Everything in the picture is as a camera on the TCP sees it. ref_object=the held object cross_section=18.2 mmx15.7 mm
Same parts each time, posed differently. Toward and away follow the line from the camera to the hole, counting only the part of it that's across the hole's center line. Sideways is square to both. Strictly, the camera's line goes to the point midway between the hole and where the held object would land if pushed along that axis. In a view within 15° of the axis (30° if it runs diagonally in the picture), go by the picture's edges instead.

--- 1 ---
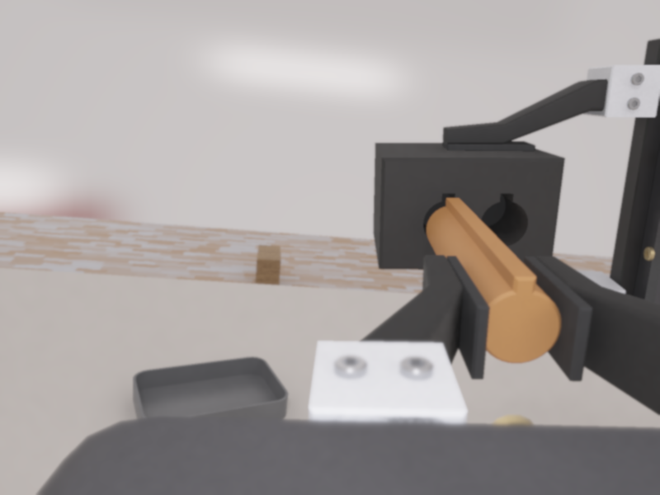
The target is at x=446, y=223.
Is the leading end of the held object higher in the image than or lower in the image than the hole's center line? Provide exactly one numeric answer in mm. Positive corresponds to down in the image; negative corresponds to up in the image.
-0.1
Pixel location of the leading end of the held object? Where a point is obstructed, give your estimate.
x=450, y=228
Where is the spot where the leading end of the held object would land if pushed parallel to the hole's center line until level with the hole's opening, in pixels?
x=446, y=223
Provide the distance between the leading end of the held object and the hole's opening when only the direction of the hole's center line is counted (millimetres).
6.8 mm

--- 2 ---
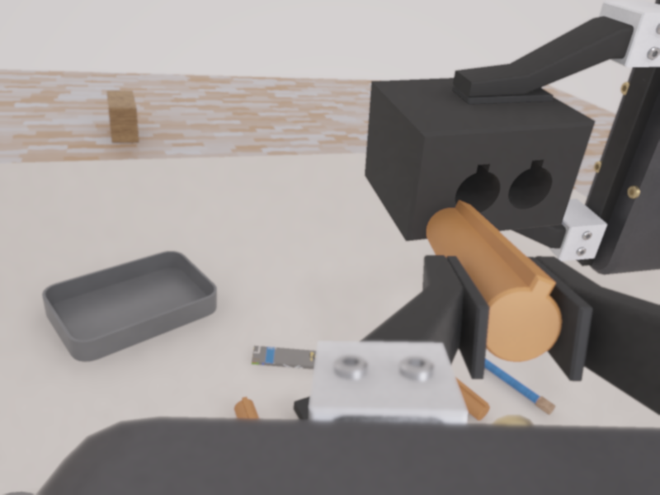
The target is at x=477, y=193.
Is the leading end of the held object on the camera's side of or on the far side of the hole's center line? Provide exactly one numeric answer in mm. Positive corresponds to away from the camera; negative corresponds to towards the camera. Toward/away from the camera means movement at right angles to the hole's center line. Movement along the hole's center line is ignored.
0.6
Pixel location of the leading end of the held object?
x=450, y=230
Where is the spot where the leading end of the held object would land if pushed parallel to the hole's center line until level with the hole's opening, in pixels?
x=444, y=222
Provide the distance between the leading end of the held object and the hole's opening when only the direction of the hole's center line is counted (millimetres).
5.0 mm

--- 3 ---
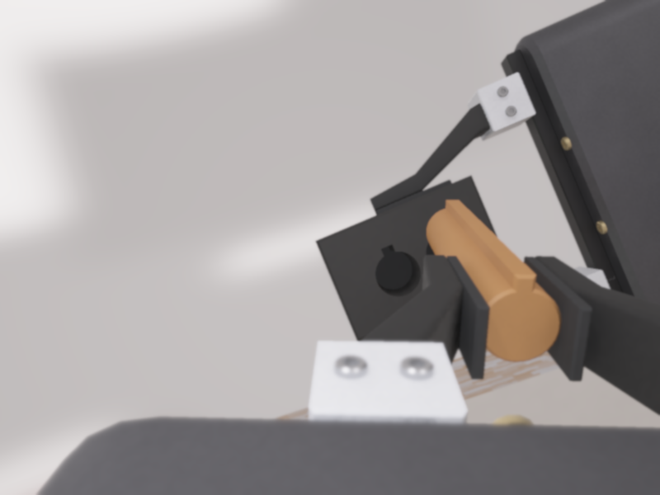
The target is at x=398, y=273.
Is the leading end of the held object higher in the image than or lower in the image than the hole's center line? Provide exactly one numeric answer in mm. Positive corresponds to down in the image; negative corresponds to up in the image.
-15.0
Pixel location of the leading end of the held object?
x=450, y=230
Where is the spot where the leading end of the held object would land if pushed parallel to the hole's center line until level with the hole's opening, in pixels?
x=443, y=231
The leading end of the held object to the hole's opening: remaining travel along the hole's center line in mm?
Hard to tell from nearly end-on: about 6 to 26 mm. A look from the side would settle it.

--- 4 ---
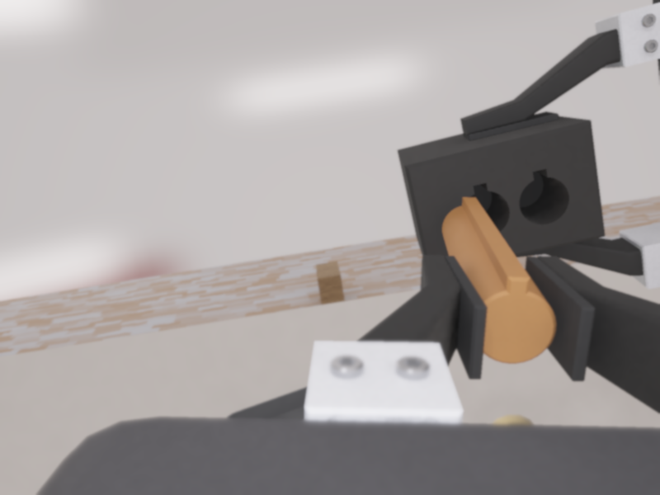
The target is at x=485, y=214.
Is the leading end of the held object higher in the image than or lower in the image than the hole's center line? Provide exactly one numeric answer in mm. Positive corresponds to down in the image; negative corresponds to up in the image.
3.3
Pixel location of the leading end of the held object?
x=466, y=228
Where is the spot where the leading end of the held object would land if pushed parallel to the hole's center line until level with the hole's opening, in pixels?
x=463, y=223
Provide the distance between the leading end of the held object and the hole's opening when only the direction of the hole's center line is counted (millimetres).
5.8 mm

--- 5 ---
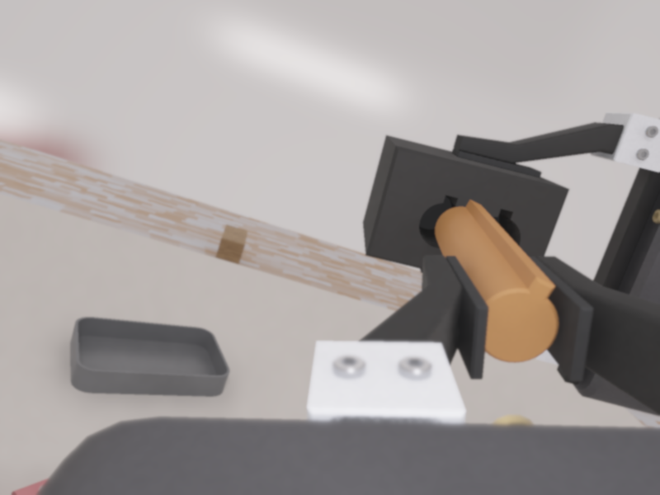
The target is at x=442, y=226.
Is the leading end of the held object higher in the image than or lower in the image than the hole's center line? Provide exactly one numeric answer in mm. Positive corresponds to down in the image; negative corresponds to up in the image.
-0.5
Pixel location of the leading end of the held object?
x=459, y=229
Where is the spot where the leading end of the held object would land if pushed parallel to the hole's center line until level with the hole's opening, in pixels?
x=455, y=224
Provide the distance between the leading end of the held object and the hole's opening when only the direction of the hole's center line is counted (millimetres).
7.0 mm
